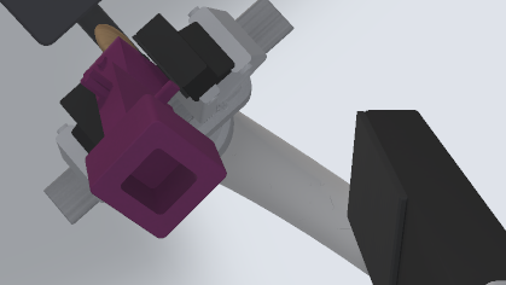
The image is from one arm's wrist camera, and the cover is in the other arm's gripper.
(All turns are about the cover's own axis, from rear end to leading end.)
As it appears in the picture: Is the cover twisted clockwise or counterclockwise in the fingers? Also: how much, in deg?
9.9° counterclockwise
